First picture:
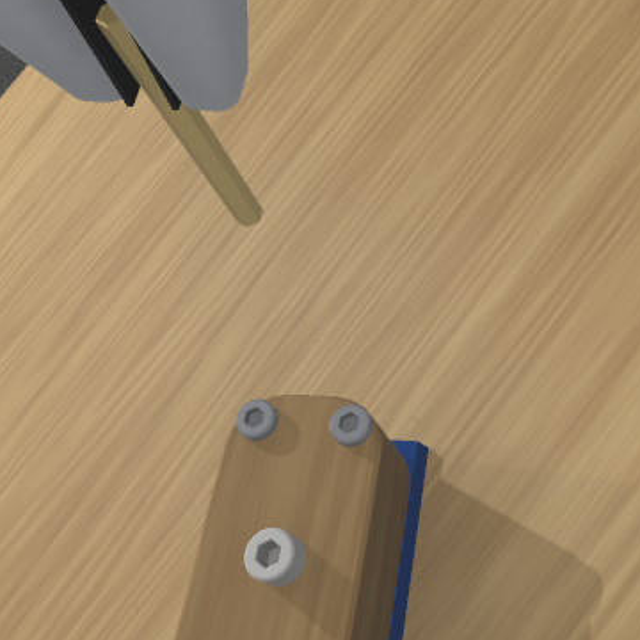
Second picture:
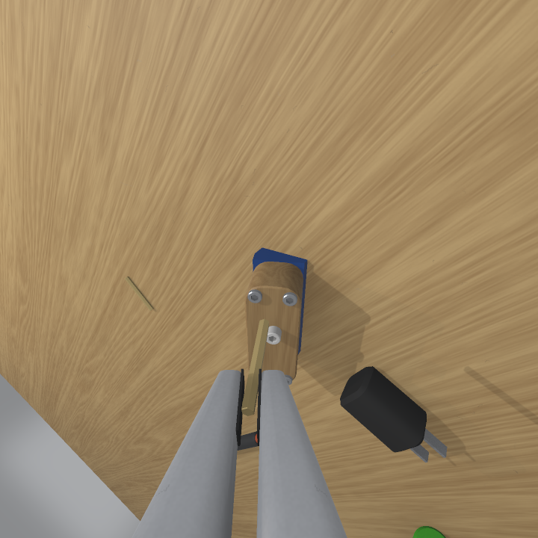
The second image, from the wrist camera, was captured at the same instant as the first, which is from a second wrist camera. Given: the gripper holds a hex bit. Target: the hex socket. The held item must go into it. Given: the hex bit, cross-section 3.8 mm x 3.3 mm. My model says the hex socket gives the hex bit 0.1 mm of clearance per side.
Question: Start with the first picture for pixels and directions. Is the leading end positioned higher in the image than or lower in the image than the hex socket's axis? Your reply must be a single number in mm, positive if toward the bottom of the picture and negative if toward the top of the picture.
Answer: -38.7

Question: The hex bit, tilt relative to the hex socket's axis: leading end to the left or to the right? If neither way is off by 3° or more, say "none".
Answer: none

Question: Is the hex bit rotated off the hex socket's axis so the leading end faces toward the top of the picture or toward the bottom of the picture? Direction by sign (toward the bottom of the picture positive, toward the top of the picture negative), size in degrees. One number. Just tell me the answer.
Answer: 0
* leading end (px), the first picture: [250, 216]
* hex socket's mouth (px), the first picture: [268, 553]
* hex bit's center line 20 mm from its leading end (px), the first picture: [182, 116]
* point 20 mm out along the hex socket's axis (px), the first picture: [209, 525]
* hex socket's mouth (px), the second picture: [272, 339]
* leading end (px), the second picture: [264, 322]
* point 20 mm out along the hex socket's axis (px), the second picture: [267, 370]
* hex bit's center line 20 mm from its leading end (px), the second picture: [256, 367]
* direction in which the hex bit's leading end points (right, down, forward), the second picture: [0.11, -0.54, 0.84]
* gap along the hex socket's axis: 32.0 mm
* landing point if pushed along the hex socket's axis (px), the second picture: [275, 273]
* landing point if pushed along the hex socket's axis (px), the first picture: [323, 321]
